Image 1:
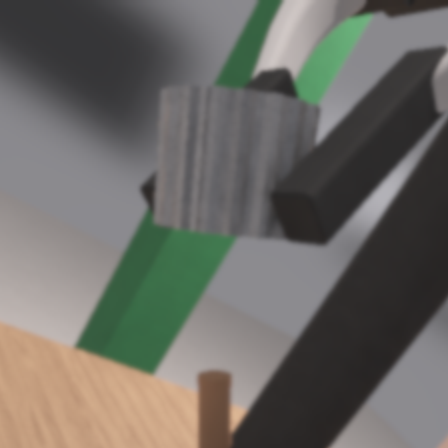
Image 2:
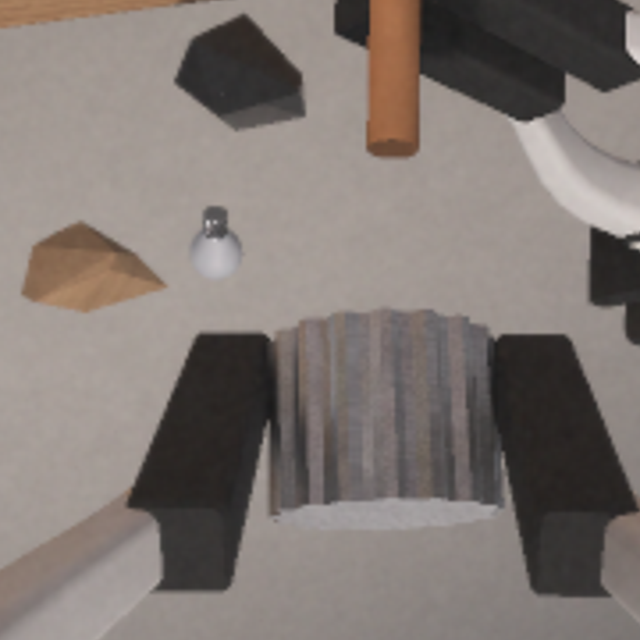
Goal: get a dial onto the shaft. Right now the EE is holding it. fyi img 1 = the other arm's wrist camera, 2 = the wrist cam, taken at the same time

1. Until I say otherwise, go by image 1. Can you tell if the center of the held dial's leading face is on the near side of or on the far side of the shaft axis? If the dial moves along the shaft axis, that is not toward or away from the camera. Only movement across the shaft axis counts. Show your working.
Image 1: leading end at (227, 230), shaft at (214, 374)
Image 2: leading end at (380, 343), shaft at (392, 149)
Let g be the gap along the axis, d the offset away from image 1's camera, and s the offset to the right in image 1
s ≈ 1.9 mm
In image 1 it looks 22.6 mm out along the axis: 0.96 g + 0.29 d = 22.6
In image 2 it looks -1.0 mm across the axis (right is positive): -0.74 d + 0.67 s = -1.0
Solving: g = 22.6 mm, d = 3.1 mm
Answer: far side
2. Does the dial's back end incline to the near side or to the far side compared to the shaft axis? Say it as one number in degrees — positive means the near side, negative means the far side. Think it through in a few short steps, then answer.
If it were straight, the dial would be seen about 86° from end-on
It's seen about 87° from end-on
Its back end leans 87 - 86 = 1° to the far side, so its leading end points to the near side
Answer: -1
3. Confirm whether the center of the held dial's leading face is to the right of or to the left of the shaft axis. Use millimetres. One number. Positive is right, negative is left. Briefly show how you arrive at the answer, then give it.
Leading end at (227, 230), shaft at (214, 374)
Gap along the axis ≈ 22.7 mm
Pushed straight on, it lands at (225, 369)
Its miss has a component of 11.3 px right
Scale that way ≈ 5.8 px/mm
Offset = 11.3 / 5.8 = 1.9 mm
Answer: 1.9
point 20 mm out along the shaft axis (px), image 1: (215, 250)
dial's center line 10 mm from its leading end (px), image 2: (383, 438)
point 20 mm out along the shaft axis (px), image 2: (389, 325)
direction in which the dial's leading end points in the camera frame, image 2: [-0.03, -0.96, 0.27]
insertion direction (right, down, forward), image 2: [0.02, -0.98, 0.19]
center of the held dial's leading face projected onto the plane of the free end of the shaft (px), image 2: (384, 137)
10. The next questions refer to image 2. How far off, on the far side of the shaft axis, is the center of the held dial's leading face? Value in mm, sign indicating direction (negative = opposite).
-3.5
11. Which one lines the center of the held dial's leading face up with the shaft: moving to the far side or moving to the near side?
far side
